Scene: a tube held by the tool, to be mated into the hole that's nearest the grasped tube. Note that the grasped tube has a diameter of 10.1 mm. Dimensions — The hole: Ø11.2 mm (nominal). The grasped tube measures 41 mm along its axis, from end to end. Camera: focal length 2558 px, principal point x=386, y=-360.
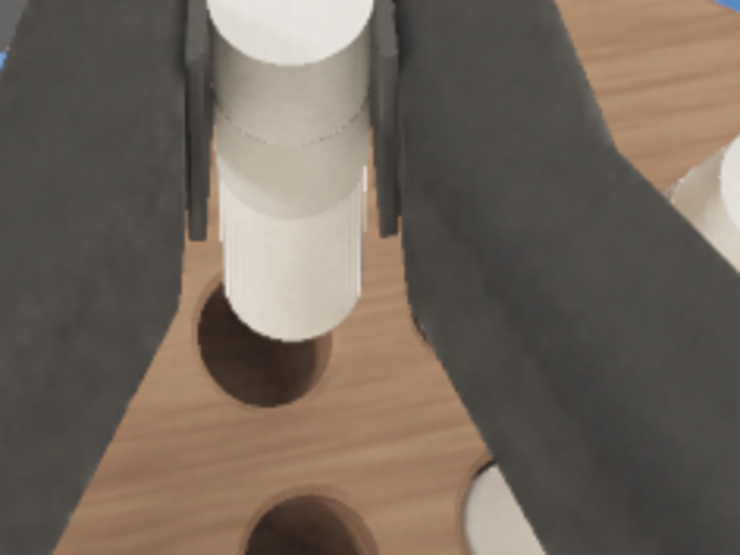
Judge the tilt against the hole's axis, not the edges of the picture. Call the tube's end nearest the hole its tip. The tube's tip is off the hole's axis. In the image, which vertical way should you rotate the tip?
Up
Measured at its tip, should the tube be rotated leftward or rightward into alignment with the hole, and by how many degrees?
Leftward, 15°
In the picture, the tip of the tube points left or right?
right
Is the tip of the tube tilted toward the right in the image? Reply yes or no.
yes
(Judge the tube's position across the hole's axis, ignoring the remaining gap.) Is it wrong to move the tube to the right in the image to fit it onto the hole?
No
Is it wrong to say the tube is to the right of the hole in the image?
Yes
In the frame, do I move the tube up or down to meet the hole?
up
